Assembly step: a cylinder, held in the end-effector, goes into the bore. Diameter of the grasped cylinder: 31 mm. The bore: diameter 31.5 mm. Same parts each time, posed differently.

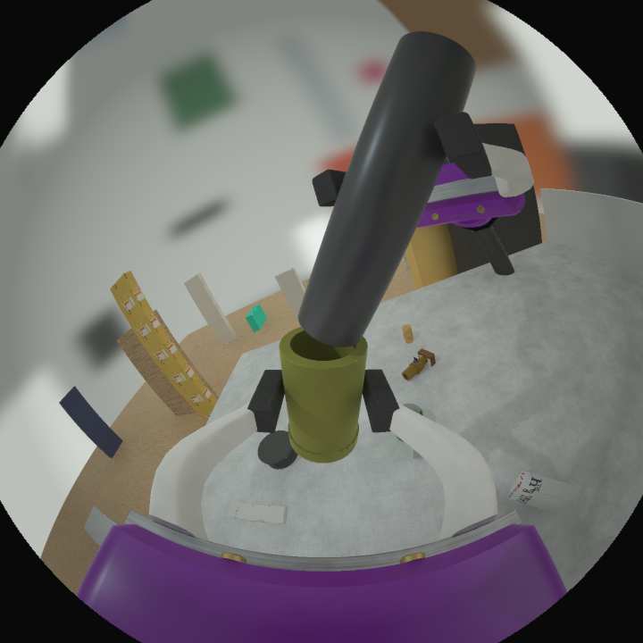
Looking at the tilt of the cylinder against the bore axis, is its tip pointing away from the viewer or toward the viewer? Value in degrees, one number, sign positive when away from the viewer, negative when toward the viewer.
10
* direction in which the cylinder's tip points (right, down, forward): [-0.30, 0.78, 0.55]

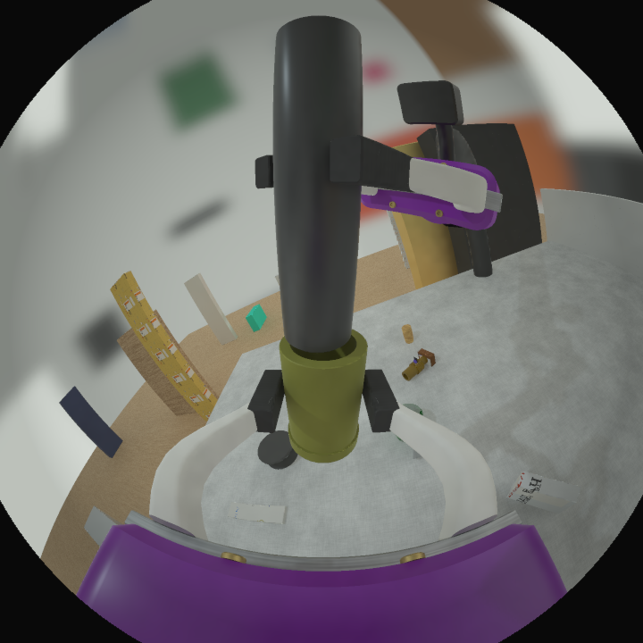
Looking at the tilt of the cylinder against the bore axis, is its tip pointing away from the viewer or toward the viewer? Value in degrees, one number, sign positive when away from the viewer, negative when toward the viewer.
8
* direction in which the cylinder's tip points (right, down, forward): [0.00, 0.83, 0.55]

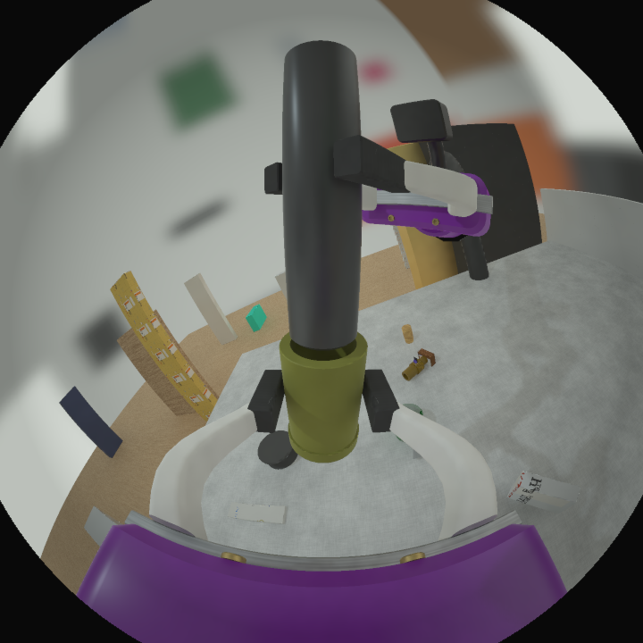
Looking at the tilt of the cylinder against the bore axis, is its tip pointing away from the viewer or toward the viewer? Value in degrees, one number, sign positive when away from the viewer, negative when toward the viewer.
0
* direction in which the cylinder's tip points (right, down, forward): [0.01, 0.91, 0.42]

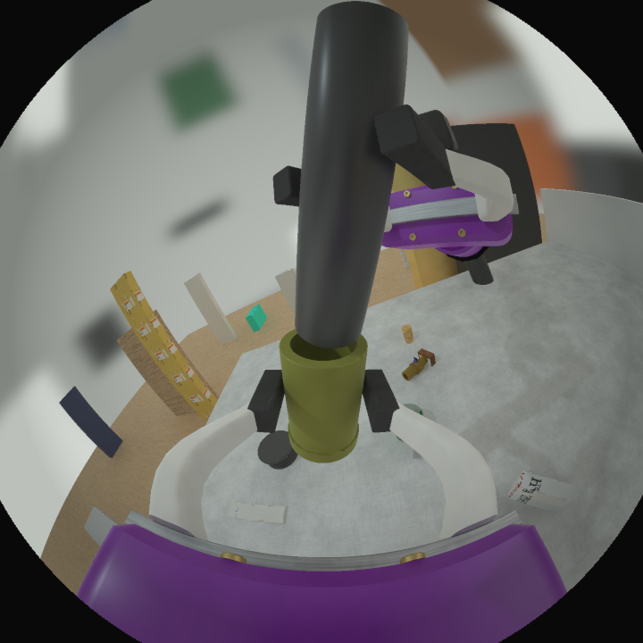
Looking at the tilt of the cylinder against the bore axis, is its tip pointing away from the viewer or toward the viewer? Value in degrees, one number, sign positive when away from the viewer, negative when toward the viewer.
13
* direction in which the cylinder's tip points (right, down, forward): [-0.08, 0.78, 0.62]

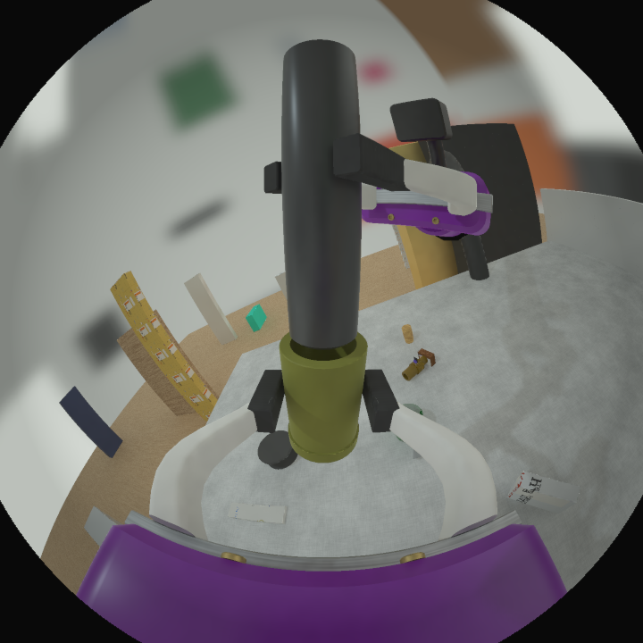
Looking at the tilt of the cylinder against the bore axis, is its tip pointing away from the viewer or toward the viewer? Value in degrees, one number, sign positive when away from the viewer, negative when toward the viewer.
0
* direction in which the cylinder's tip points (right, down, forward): [0.01, 0.91, 0.42]

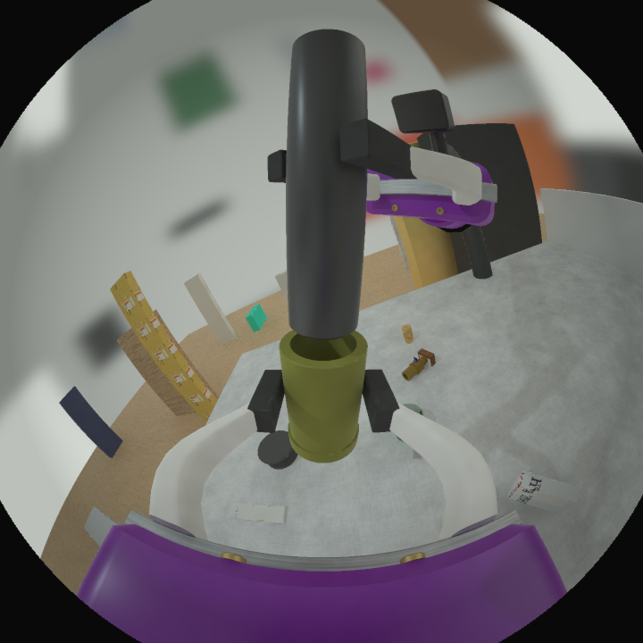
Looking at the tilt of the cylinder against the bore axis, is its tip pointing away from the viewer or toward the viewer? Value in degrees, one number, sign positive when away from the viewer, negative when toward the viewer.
1
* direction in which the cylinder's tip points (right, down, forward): [-0.02, 0.89, 0.45]

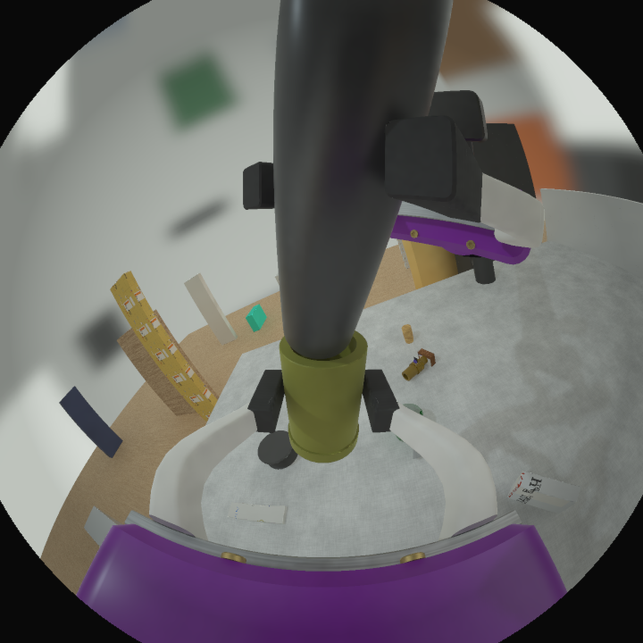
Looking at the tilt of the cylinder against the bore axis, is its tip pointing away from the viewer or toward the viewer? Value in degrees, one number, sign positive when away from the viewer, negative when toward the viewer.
32
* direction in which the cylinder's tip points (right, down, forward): [-0.08, 0.55, 0.83]

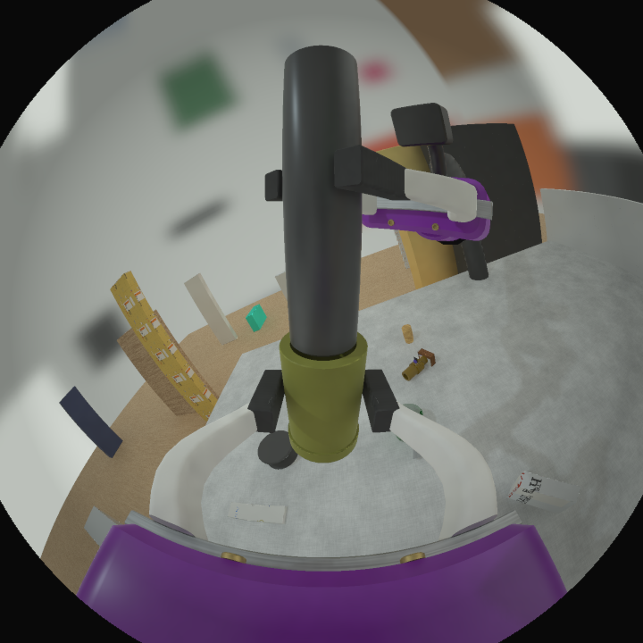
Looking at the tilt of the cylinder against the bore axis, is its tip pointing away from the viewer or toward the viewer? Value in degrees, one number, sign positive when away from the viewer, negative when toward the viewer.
0
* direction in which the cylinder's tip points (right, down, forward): [0.01, 0.90, 0.43]
